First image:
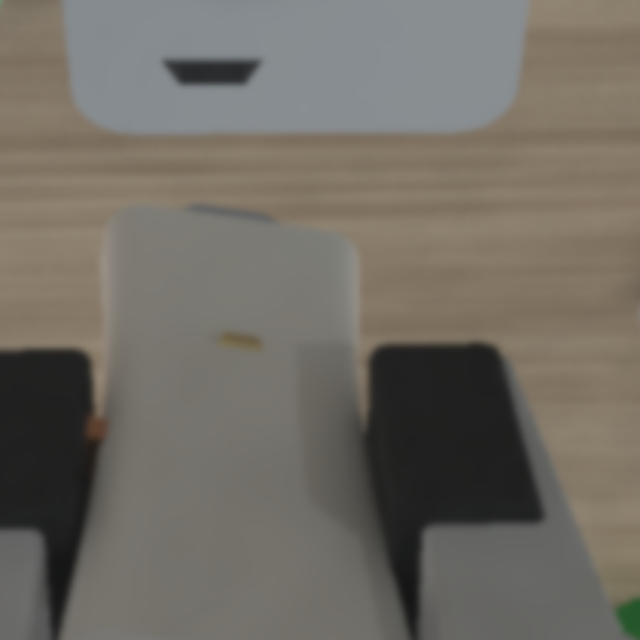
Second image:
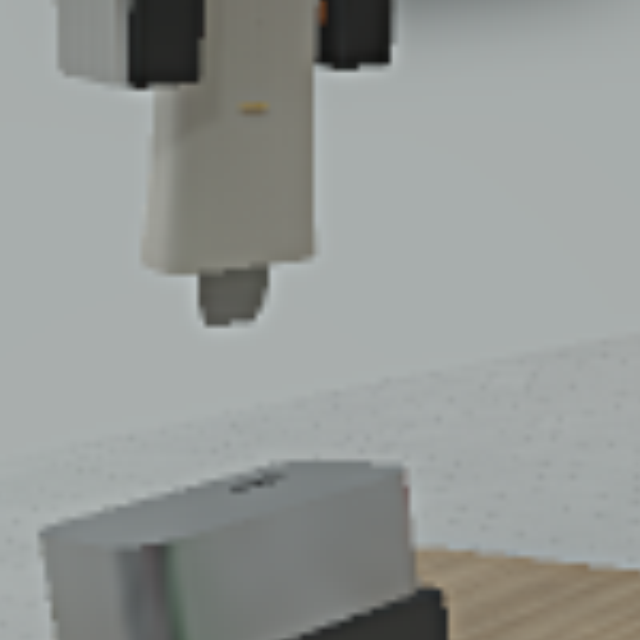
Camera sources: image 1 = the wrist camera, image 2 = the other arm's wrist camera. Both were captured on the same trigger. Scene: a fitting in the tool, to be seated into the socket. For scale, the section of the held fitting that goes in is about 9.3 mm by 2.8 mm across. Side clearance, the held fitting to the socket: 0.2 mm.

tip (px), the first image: (228, 217)
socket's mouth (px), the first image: (212, 72)
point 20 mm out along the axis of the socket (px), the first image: (209, 218)
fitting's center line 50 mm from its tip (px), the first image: (234, 599)
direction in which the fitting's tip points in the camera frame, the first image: [0.01, -0.44, 0.90]
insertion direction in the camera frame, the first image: [0.02, -0.68, 0.74]
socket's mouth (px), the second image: (258, 482)
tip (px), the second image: (226, 322)
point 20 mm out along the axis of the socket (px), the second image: (237, 320)
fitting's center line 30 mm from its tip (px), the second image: (236, 73)
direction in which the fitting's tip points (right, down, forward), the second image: [-0.03, 0.89, 0.45]
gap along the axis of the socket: 20.0 mm
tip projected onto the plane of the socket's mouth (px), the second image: (247, 485)
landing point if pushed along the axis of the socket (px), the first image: (230, 72)
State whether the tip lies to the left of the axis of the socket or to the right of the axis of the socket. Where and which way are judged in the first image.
right
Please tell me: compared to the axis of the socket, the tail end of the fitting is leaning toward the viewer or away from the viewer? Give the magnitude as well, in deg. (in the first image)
toward, 16 degrees
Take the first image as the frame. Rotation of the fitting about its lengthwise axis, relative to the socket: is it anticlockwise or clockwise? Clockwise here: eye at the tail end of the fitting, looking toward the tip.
clockwise
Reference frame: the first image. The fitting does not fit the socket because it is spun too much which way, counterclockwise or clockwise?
clockwise
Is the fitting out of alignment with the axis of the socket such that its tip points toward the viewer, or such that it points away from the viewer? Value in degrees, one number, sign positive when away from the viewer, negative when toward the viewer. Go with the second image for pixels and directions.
14
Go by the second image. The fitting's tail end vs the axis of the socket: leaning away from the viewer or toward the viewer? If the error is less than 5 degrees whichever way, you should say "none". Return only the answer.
toward
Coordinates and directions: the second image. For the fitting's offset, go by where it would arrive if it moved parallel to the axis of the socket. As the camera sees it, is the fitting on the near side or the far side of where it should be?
the near side
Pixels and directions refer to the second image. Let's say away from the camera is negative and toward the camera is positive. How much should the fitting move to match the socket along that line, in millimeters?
-1.1 mm
